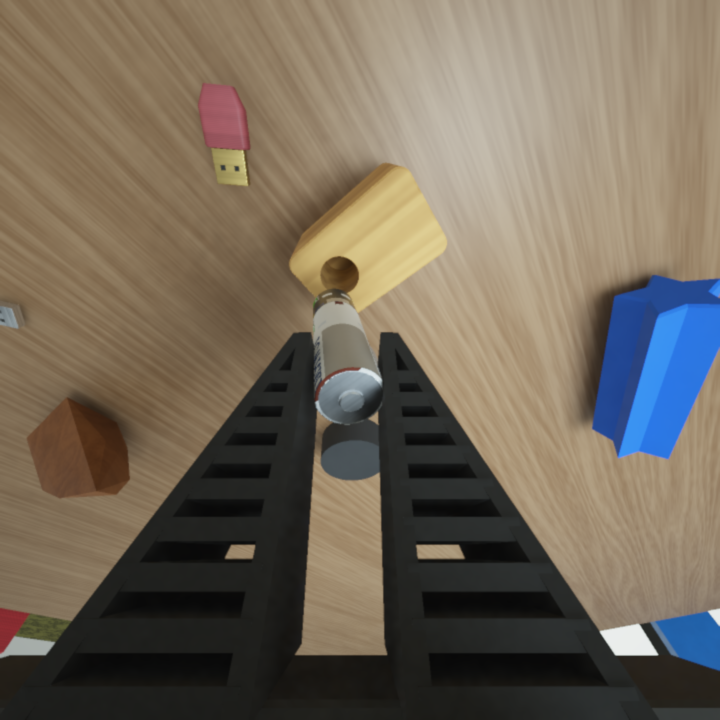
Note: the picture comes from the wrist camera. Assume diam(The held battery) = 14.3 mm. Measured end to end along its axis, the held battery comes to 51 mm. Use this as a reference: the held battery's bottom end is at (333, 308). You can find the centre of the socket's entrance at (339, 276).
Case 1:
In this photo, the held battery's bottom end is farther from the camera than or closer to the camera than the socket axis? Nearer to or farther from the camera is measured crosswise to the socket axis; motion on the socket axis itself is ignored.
Farther
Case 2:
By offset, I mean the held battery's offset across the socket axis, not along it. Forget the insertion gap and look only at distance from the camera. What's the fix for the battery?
Move it toward the camera.
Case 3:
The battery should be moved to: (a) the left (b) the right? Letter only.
b
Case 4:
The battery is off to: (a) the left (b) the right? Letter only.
a
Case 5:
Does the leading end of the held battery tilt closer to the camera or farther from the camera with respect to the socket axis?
Farther
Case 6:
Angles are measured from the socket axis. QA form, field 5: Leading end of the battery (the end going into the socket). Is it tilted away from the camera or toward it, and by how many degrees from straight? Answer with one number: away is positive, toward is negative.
5°
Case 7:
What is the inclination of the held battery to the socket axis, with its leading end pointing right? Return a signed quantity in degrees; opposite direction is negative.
-5
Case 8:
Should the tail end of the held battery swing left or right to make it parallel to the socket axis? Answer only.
Left
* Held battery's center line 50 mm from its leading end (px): (351, 398)
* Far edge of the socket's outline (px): (338, 294)
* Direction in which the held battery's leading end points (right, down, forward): [-0.15, -0.51, 0.85]
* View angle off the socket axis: 20°
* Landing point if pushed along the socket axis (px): (334, 290)
